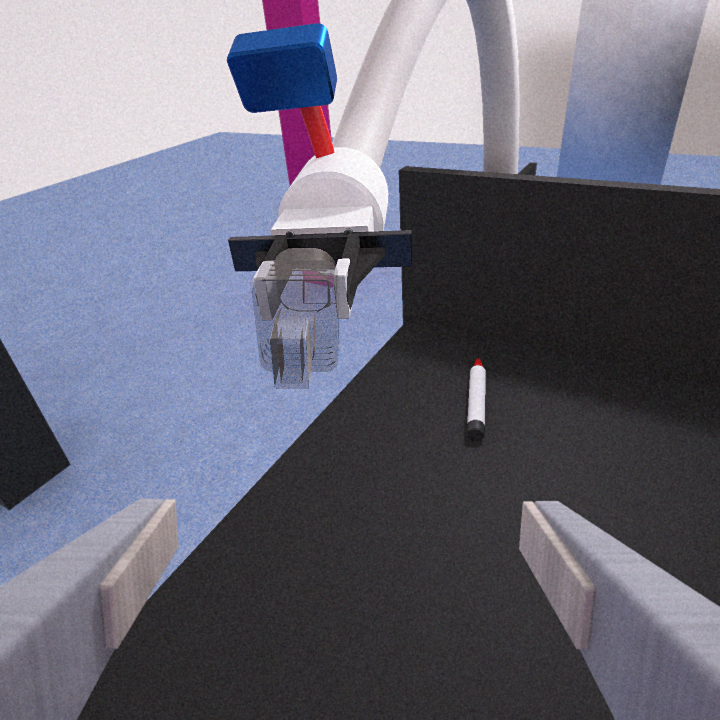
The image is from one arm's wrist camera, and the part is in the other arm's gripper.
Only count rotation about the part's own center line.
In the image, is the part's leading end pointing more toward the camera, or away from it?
toward
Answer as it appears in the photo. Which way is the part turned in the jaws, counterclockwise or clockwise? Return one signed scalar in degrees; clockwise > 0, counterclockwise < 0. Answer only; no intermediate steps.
5
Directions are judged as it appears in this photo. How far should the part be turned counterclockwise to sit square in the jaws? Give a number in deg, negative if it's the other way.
5
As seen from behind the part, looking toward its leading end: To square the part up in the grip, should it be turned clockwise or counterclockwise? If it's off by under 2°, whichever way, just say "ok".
clockwise
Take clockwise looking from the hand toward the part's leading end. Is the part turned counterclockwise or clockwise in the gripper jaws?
counterclockwise
